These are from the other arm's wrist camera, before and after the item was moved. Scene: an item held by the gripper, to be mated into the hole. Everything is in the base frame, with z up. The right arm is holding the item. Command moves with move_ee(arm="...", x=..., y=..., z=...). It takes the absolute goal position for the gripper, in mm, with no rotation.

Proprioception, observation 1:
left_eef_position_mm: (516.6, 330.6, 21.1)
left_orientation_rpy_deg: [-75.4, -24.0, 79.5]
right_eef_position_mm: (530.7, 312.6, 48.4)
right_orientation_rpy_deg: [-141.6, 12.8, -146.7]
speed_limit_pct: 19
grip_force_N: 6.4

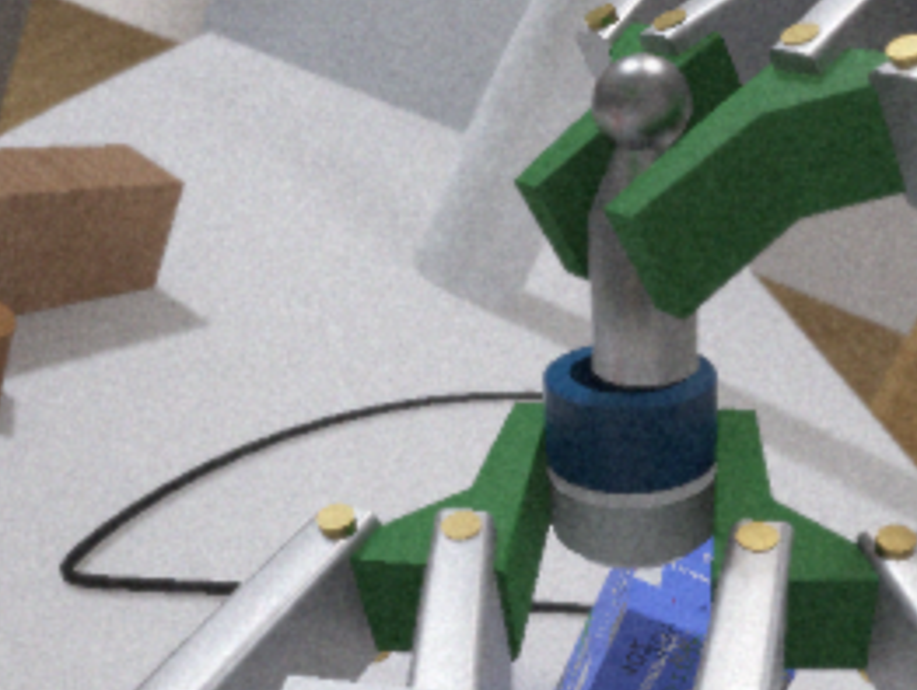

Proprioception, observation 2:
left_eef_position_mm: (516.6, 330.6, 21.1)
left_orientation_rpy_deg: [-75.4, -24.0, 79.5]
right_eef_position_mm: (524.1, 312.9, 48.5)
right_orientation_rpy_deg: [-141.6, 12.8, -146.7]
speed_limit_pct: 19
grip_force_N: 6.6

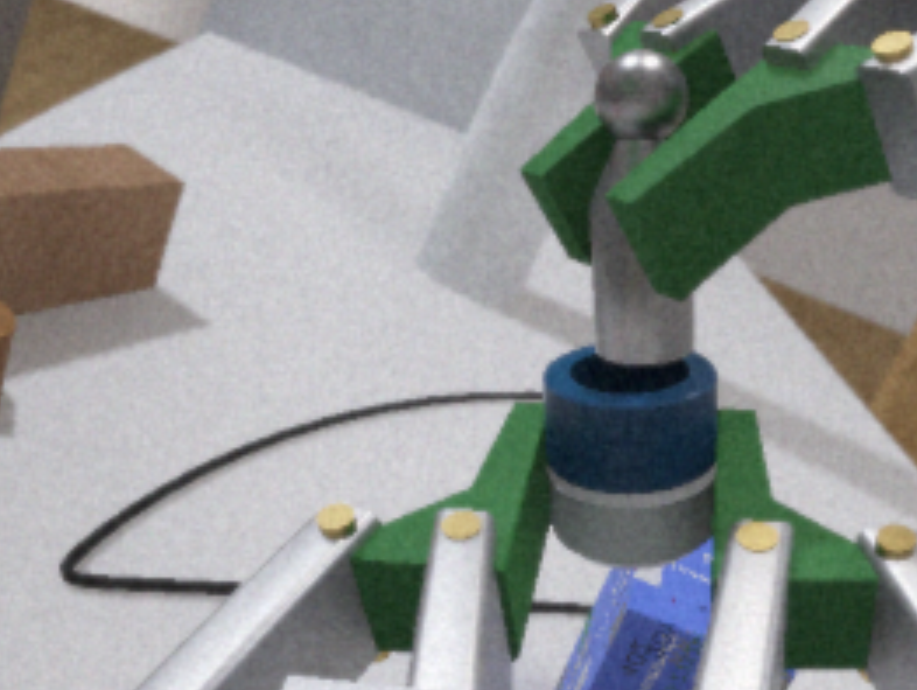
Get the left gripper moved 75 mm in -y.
move_ee(arm="left", x=516.6, y=255.6, z=21.1)
